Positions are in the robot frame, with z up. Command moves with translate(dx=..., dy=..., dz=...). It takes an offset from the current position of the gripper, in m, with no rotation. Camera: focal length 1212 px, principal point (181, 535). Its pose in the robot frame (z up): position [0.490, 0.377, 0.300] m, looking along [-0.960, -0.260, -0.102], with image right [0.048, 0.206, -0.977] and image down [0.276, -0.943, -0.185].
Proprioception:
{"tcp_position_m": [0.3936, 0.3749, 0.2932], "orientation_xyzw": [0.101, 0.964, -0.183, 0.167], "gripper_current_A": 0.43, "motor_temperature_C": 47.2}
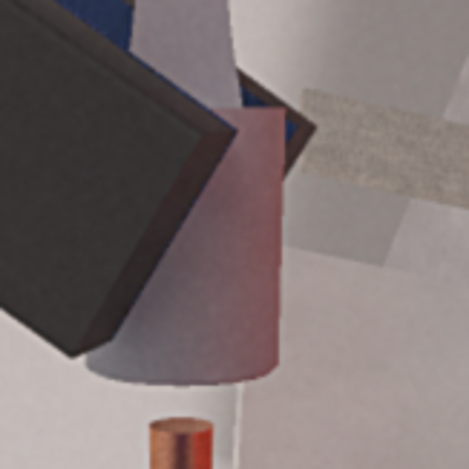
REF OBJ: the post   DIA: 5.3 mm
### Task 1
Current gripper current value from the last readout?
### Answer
0.43 A
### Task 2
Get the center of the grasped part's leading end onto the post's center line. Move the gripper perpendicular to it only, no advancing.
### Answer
translate(dx=0.0001, dy=0.0000, dz=0.0000)
